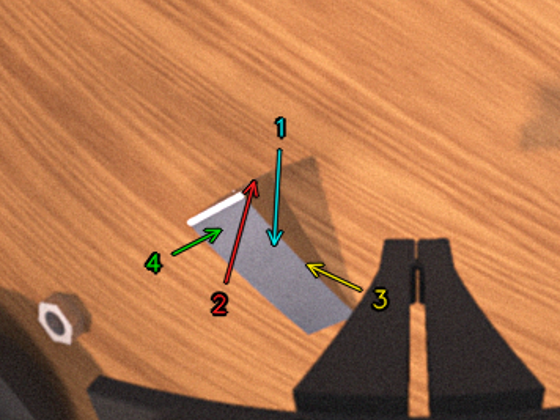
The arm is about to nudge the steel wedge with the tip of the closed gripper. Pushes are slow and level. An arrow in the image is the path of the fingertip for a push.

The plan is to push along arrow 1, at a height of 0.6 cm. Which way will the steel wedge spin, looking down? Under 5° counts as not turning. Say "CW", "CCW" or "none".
CCW
